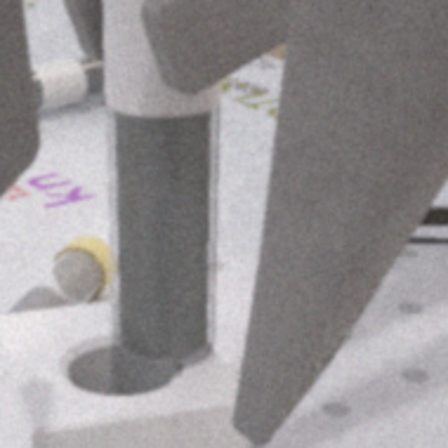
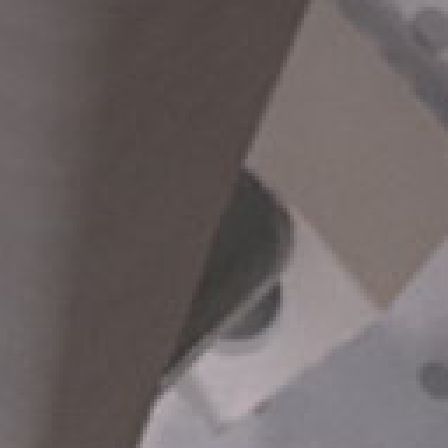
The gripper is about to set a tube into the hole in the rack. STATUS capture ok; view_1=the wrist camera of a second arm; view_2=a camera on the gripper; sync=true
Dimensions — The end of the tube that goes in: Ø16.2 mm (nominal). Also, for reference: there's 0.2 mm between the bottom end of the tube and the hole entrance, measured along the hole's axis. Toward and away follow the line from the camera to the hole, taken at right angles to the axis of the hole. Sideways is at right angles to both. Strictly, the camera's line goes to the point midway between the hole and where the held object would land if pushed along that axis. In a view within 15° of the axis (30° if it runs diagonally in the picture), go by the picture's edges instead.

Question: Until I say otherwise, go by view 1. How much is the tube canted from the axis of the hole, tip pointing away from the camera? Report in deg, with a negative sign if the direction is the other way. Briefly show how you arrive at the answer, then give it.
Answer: Tip at (163, 345)
30 mm back along its center line: (163, 164)
If it were straight, that would be at (163, 164)
The difference has a component of 0.1 px away from the camera
At about 2.35 px/mm, that's 0.1 / 2.35 = 0.0 mm
Its rear end leans asin(0.0 / 30) = 0° that way
Answer: 0

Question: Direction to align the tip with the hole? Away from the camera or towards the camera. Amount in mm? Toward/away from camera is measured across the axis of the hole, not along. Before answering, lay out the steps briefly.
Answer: View 1: tip at (163, 345), hole at (121, 363)
View 2: tip at (231, 226), hole at (212, 283)
Let g be the gap along the axis, d the offset away from view 1's camera, and s the offset to the right in view 1
s ≈ 6.7 mm
In view 1 it looks 2.8 mm out along the axis: 0.87 g + 0.5 d - 0.01 s = 2.8
In view 2 it looks -3.2 mm across the axis (down is positive): -0.96 d + 0.29 s = -3.2
Solving: g = 0.2 mm, d = 5.4 mm
Answer: towards, 5.4 mm

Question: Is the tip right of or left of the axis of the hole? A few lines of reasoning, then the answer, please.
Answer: Tip at (163, 345), hole at (121, 363)
Gap along the axis ≈ 0.2 mm
Pushed straight in, it lands at (163, 346)
Its miss has a component of 42.6 px right
Scale that way ≈ 6.41 px/mm
Offset = 42.6 / 6.41 = 6.6 mm
Answer: right

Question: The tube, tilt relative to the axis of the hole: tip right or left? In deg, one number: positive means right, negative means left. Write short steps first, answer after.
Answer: Tip at (163, 345)
30 mm back along its center line: (163, 164)
If it were straight, that would be at (163, 164)
The difference has a component of 0.3 px left
At about 6.87 px/mm, that's 0.3 / 6.87 = 0.0 mm
Its rear end leans asin(0.0 / 30) = 0° that way
Answer: 0
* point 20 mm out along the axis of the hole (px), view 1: (118, 244)
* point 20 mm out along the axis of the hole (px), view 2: (126, 364)
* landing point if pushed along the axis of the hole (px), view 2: (231, 225)
